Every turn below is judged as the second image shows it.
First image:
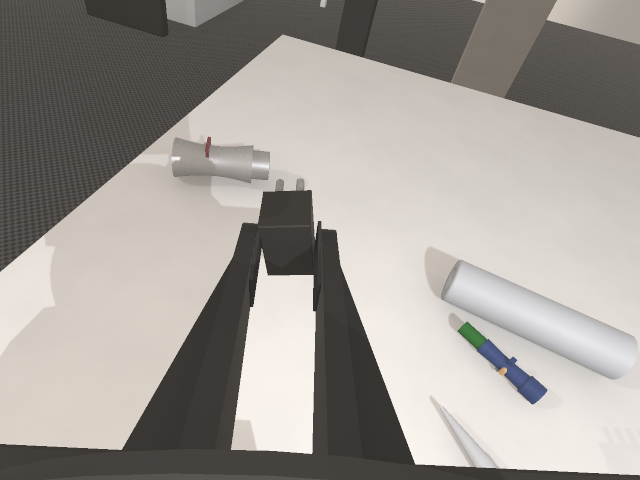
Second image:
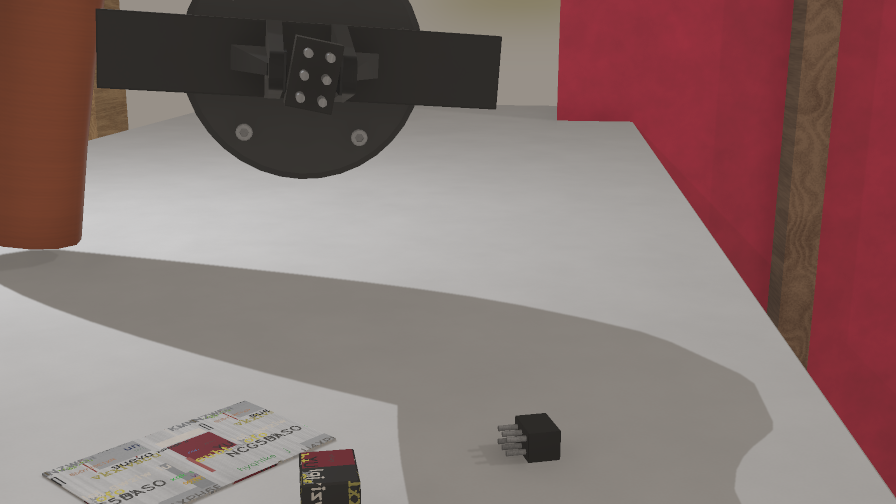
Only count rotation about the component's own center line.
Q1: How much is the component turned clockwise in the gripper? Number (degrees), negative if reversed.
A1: 9
